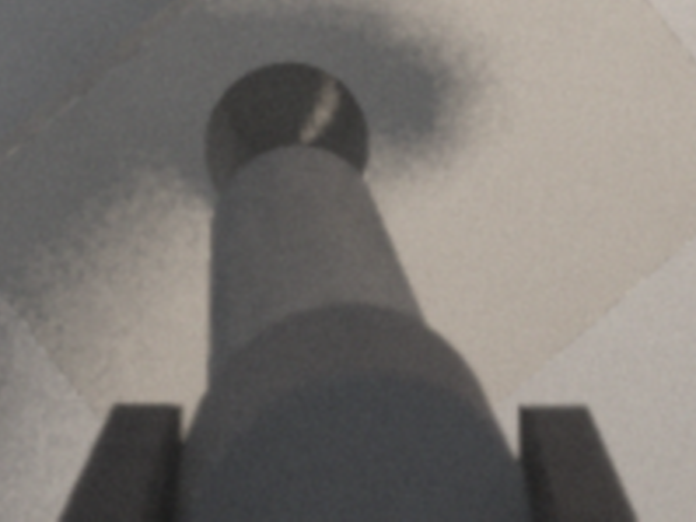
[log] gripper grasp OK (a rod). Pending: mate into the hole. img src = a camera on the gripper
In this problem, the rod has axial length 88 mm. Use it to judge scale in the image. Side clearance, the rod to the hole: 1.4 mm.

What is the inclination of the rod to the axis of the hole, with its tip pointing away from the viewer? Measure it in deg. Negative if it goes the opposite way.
4
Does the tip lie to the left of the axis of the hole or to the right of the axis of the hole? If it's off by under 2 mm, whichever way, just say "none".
Right
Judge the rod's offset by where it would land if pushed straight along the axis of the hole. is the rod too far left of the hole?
no
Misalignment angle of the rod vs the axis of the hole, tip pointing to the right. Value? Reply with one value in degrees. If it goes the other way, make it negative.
-5
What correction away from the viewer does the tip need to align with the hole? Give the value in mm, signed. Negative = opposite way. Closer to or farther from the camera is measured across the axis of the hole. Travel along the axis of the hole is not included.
-4.4
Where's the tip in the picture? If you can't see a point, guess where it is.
(294, 229)
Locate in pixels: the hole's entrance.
(286, 146)
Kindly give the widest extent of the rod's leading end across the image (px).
149
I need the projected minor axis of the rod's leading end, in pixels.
138
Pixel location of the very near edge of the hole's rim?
(295, 62)
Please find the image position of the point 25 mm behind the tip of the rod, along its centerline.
(306, 289)
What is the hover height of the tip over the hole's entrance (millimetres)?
25.1
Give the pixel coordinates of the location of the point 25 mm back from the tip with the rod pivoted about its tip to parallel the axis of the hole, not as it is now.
(288, 301)
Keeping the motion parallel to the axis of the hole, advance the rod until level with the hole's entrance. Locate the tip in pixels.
(298, 174)
